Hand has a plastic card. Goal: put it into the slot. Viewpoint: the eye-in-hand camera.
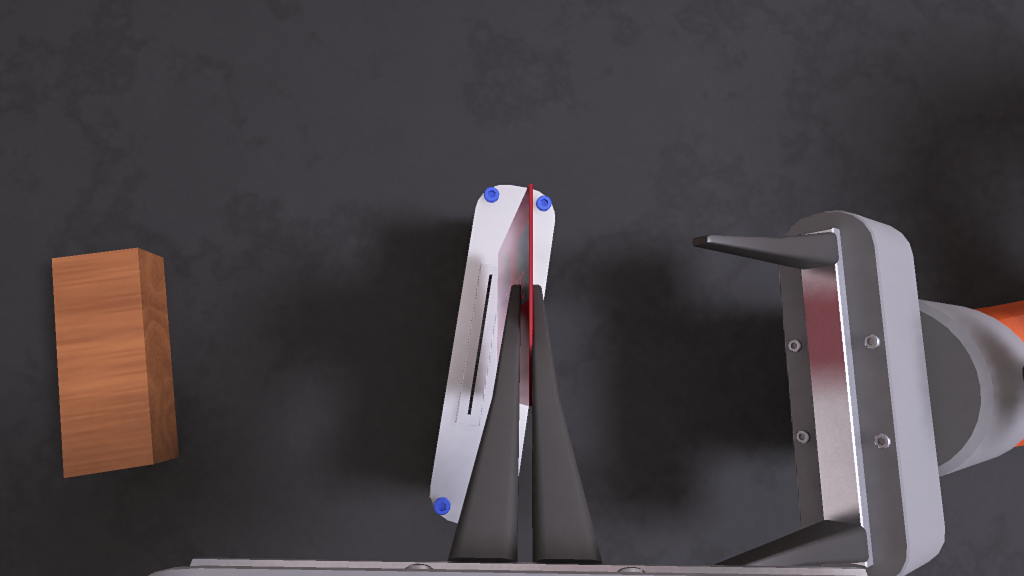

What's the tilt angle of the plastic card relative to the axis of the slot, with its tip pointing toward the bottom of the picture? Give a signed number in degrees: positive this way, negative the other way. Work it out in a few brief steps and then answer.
Tip at x=498, y=324
50 mm back along its center line: x=513, y=308
If it were straight, that would be at x=506, y=310
The difference has a component of 1.1 px toward the top of the picture
At about 3.36 px/mm, that's 1.1 / 3.36 = 0.3 mm
Its tail end leans asin(0.3 / 50) = 0° that way
Answer: 0
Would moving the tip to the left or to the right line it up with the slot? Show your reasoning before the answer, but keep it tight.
Tip at x=498, y=324, slot at x=480, y=343
Gap along the axis ≈ 7.9 mm
Pushed straight in, it lands at x=497, y=325
Its miss has a component of 17.2 px to the right
Scale that way ≈ 2.6 px/mm
Offset = 17.2 / 2.6 = 6.6 mm
Answer: left
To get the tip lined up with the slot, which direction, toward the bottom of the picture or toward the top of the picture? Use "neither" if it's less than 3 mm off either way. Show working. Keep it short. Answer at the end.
Tip at x=498, y=324, slot at x=480, y=343
Gap along the axis ≈ 7.9 mm
Pushed straight in, it lands at x=497, y=325
Its miss has a component of 17.8 px toward the top of the picture
Scale that way ≈ 2.6 px/mm
Offset = 17.8 / 2.6 = 6.8 mm
Answer: down
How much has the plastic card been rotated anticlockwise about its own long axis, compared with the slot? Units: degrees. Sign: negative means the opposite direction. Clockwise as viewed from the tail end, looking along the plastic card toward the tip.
8
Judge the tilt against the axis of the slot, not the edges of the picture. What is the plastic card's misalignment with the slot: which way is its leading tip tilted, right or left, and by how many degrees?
Left, 2 degrees
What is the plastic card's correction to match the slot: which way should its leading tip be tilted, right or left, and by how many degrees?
Right, 2 degrees
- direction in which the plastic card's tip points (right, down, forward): [-0.11, 0.15, 0.98]
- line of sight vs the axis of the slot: 3 deg
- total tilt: 2 deg
